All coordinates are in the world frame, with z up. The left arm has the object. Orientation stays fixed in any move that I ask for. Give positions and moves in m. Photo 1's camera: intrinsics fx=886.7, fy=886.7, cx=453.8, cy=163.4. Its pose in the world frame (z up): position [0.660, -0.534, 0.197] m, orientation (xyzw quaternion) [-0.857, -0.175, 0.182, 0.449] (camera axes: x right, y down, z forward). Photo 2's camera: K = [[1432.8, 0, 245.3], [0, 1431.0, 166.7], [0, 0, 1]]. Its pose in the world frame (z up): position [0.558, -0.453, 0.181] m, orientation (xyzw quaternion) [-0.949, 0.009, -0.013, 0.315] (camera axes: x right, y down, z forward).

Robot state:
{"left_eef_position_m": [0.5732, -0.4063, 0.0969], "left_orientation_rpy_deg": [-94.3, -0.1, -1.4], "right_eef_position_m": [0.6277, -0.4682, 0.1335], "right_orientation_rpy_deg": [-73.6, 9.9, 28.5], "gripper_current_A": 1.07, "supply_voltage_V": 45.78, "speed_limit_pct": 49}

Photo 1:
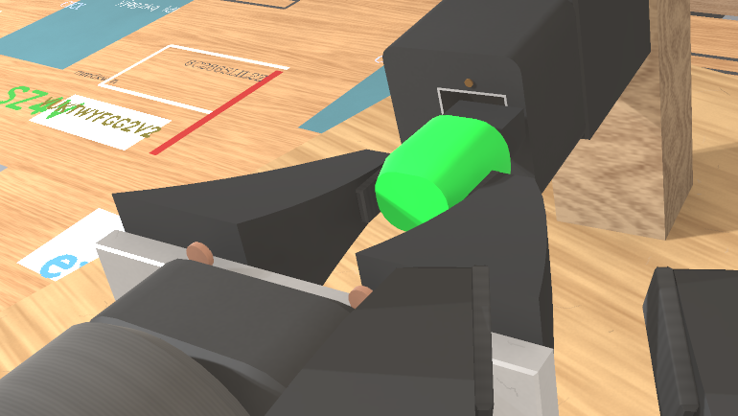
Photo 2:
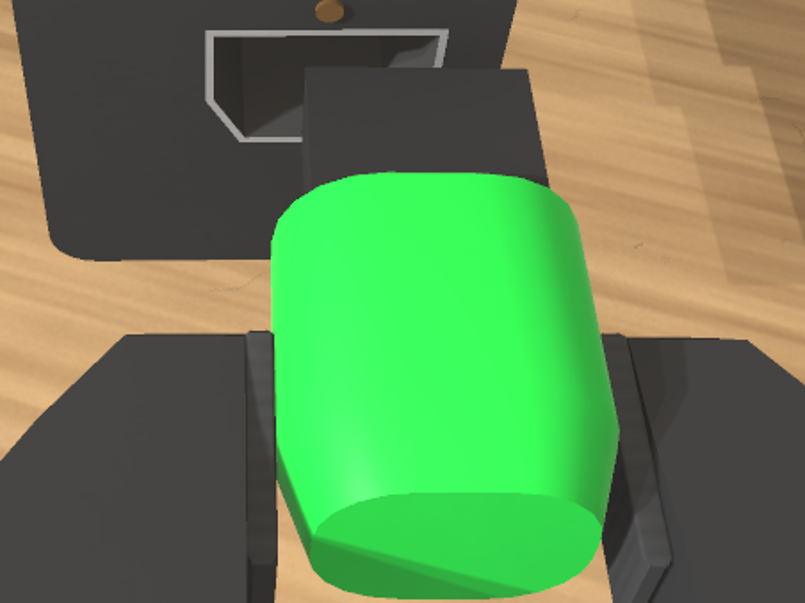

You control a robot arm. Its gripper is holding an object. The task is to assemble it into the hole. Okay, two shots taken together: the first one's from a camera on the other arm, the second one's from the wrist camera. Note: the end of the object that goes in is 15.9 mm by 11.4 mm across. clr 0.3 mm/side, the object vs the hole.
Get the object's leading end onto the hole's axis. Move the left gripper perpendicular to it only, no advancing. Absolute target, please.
[0.5669, -0.4063, 0.0971]
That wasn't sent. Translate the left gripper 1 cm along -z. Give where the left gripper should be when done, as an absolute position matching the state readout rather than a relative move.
[0.5732, -0.4063, 0.0869]
